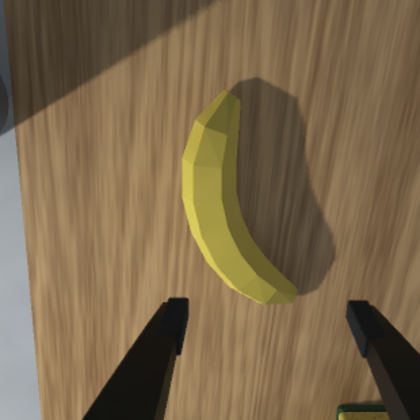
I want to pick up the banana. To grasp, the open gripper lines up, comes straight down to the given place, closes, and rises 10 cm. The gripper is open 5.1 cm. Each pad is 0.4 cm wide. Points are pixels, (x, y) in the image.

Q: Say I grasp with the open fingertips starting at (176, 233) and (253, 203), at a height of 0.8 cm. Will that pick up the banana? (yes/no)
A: yes
